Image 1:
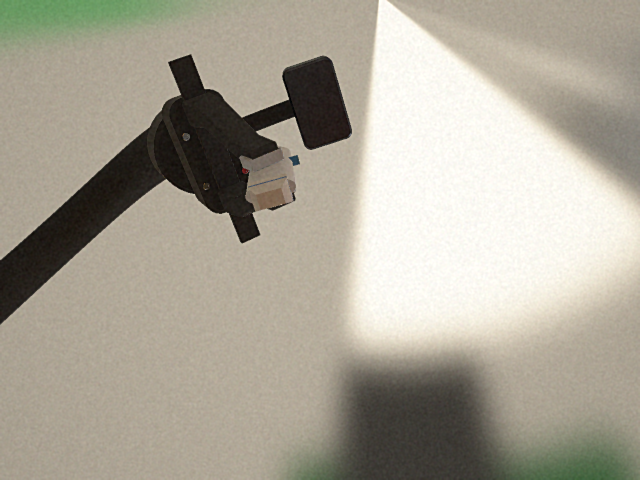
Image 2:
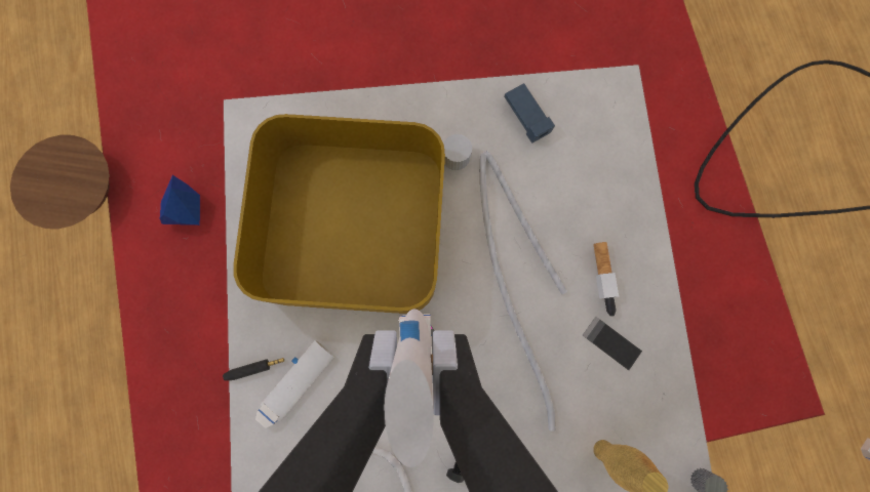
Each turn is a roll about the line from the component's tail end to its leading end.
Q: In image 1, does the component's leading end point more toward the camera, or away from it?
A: Toward
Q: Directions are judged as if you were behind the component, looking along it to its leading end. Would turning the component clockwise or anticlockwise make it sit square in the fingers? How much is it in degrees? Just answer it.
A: 3° clockwise
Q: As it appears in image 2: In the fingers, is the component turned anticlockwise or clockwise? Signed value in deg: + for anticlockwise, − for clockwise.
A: 3
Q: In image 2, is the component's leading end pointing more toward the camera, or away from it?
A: Away
